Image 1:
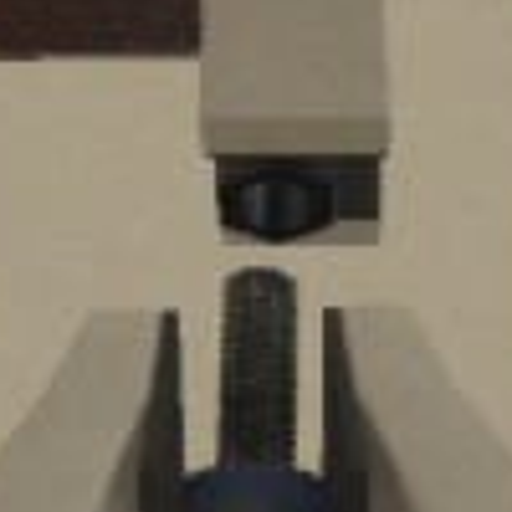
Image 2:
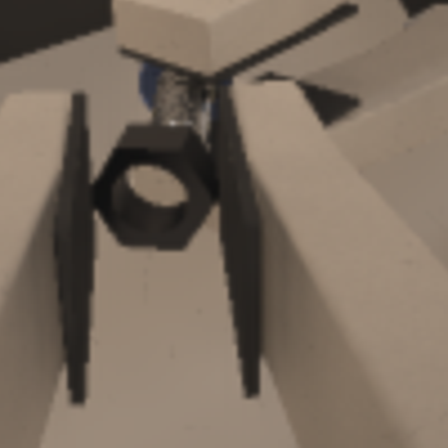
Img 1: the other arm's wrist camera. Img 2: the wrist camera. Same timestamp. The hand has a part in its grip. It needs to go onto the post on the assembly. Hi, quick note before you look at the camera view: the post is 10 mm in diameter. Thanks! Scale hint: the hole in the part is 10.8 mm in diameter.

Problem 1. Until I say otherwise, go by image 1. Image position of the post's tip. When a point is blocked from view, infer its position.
(261, 281)
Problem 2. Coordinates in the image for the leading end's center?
(275, 207)
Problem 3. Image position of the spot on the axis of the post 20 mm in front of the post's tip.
(264, 150)
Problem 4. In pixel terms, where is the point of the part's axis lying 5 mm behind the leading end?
(276, 178)
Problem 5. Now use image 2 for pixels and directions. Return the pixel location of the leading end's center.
(162, 173)
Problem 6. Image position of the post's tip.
(176, 148)
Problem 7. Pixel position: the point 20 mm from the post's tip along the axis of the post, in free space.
(167, 209)
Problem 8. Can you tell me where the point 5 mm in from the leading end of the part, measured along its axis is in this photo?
(155, 188)
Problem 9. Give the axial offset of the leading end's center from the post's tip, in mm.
12
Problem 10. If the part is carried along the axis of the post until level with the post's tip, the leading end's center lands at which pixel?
(168, 139)
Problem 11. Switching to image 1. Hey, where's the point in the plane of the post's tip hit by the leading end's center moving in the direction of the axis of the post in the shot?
(273, 286)
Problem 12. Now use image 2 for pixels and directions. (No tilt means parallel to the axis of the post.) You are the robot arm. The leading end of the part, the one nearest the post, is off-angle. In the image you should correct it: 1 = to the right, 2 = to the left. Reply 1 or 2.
2
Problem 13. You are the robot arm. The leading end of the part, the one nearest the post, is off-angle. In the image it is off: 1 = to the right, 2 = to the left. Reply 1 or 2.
1
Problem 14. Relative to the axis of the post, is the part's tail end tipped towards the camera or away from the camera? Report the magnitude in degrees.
1° away
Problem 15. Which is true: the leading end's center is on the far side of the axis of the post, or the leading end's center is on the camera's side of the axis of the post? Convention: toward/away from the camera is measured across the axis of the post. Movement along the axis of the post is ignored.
Camera's side
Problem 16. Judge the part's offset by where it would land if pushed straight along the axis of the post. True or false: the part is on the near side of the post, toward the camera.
True
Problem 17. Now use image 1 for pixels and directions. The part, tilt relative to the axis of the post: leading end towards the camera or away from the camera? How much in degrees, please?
8° towards
